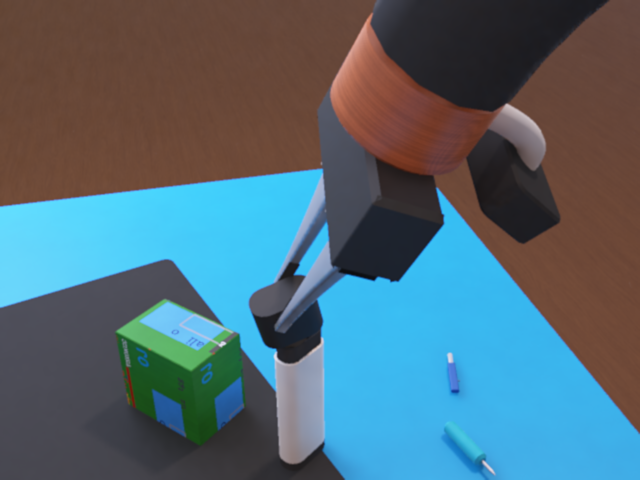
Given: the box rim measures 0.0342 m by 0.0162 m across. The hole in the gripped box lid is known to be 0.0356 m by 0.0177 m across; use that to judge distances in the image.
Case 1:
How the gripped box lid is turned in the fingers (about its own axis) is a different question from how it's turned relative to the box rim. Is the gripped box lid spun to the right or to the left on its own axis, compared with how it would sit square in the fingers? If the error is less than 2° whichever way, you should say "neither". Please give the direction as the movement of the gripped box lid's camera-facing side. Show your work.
Across its lower end, its midline runs from (262, 341) to (321, 315)
Square in the fingers, that would run from (260, 333) to (324, 323)
So it's rolled about 18° to the right
So: right
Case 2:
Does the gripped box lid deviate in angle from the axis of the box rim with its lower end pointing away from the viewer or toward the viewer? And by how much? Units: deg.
away, 16°
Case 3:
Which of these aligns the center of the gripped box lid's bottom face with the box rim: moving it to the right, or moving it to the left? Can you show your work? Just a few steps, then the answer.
Lower end at (292, 328), box rim at (298, 334)
Gap along the axis ≈ 8.0 mm
Pushed straight on, it lands at (292, 338)
Its miss has a component of 6.3 px to the left
Scale that way ≈ 1.61 px/mm
Offset = 6.3 / 1.61 = 3.9 mm
So: right
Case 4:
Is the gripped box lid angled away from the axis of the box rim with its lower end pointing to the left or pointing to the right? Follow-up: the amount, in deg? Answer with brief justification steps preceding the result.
Lower end at (292, 328)
30 mm back along its center line: (282, 299)
If it were straight, that would be at (290, 288)
The difference has a component of 8.8 px to the left
At about 1.7 px/mm, that's 8.8 / 1.7 = 5.2 mm
Its back end leans asin(5.2 / 30) = 10° that way, so its lower end points to the right
So: right, 10°
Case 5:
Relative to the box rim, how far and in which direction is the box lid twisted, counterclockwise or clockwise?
It's twisted 31° clockwise.
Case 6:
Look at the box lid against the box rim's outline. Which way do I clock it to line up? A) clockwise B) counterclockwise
B
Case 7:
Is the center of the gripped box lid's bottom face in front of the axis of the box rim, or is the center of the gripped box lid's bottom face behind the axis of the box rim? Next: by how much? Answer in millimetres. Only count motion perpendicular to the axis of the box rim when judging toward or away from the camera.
in front, 4.2 mm
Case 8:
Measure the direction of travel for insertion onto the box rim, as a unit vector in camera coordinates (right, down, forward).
[0.01, 0.85, 0.52]
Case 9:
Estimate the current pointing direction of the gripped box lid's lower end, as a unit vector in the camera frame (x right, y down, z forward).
[0.17, 0.66, 0.73]
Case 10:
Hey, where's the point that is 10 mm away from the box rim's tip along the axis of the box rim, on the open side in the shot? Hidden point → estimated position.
(298, 321)
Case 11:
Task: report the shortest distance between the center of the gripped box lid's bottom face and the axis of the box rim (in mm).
5.7 mm
